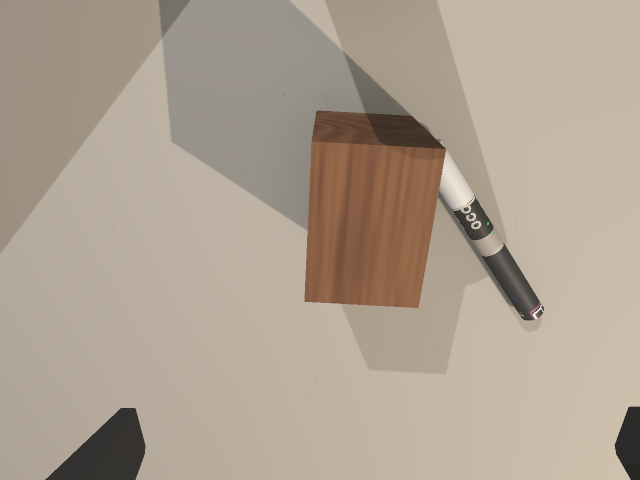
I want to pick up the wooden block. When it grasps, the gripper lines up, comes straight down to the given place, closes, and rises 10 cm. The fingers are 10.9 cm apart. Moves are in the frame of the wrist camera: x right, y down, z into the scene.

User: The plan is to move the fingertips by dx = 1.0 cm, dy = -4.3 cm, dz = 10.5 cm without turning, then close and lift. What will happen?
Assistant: It's held firmly, and lifts cleanly.
